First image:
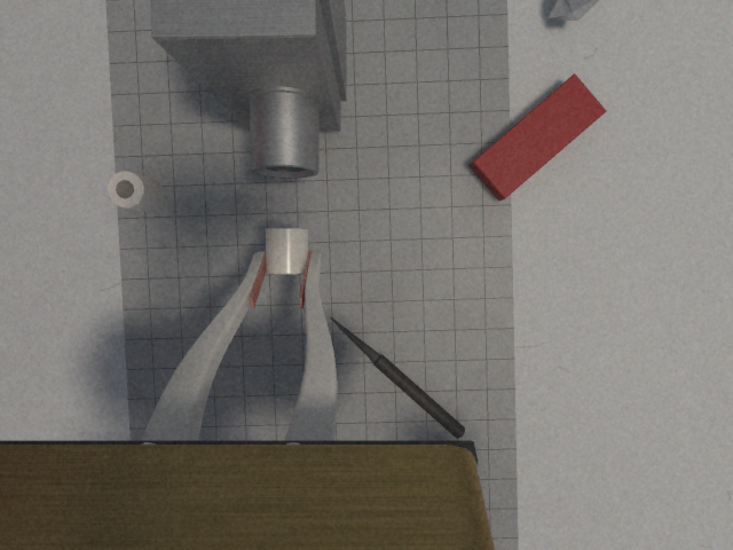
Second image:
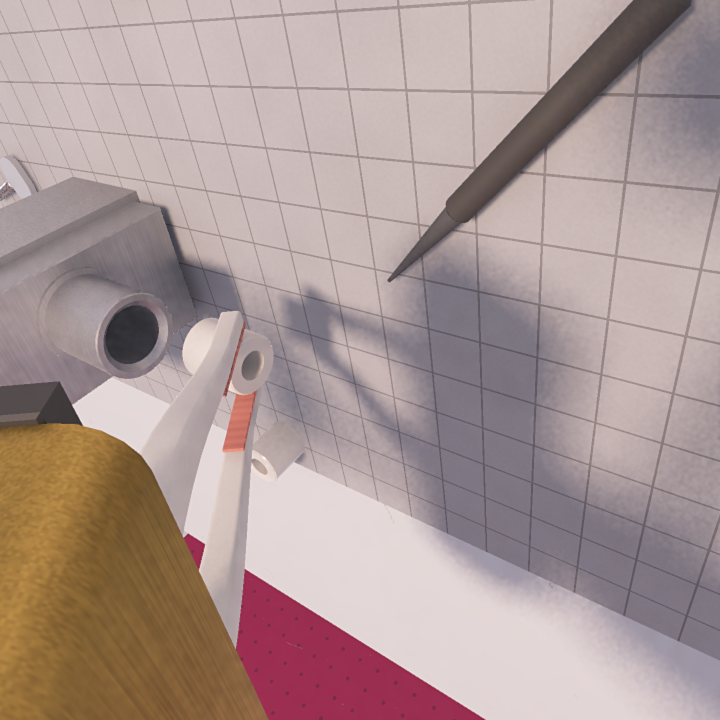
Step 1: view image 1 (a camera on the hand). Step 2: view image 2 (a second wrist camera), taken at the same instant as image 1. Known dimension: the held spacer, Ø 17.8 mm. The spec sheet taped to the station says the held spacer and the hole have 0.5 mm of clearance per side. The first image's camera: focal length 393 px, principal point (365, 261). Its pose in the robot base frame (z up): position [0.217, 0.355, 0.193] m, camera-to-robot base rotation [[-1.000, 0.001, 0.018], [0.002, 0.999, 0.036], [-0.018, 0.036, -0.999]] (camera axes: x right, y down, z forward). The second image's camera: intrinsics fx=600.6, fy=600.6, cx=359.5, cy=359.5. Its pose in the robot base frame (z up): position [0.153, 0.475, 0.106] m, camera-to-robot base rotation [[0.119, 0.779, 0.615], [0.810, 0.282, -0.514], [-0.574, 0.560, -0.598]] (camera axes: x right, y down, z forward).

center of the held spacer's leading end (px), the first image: (287, 229)
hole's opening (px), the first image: (285, 172)
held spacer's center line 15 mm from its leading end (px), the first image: (287, 264)
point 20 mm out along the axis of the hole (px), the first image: (286, 221)
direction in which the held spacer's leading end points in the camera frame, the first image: [0.01, -1.00, -0.04]
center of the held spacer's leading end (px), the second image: (206, 346)
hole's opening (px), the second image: (137, 336)
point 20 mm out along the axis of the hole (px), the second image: (180, 354)
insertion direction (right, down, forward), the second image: [-0.81, -0.28, 0.51]
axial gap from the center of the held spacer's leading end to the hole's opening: 22.9 mm
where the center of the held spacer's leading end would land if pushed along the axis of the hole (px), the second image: (157, 327)
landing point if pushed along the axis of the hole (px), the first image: (286, 175)
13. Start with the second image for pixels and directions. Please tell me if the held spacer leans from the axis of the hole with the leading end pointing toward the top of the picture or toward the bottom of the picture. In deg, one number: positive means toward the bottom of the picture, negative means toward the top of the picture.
0
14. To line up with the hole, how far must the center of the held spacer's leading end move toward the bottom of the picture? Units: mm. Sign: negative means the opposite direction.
5.1
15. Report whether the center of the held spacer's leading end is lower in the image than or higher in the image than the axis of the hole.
higher
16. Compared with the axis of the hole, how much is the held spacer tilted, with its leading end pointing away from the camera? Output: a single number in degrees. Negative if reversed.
0
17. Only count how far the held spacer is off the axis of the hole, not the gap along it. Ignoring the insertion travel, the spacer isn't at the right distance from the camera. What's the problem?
It's too far from the camera.
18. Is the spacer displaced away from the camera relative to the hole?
Yes
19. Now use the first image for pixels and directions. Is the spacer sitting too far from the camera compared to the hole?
Yes
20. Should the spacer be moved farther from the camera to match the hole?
No
